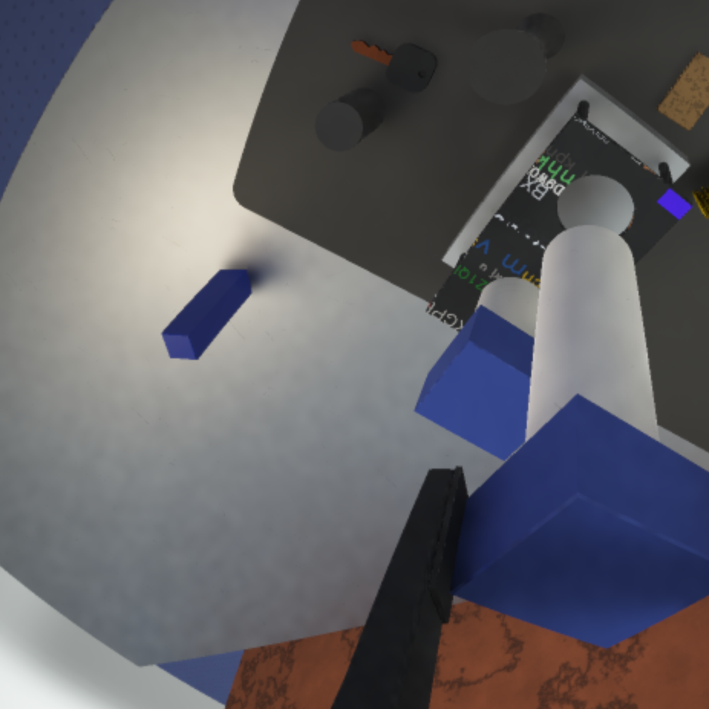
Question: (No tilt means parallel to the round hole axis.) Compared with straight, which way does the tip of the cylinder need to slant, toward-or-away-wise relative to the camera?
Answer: Away from the camera

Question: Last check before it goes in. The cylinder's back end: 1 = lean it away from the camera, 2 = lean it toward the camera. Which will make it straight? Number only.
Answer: 2

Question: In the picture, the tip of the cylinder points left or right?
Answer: left

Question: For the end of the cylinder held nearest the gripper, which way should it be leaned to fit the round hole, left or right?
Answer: left

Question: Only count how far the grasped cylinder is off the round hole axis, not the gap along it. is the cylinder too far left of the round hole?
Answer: yes

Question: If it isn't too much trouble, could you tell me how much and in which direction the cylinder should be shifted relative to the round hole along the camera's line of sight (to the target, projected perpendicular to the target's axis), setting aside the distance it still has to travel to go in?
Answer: 1.0 mm toward the camera

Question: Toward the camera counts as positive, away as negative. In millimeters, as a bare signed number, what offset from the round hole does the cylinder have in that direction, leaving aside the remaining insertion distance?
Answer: -1.0
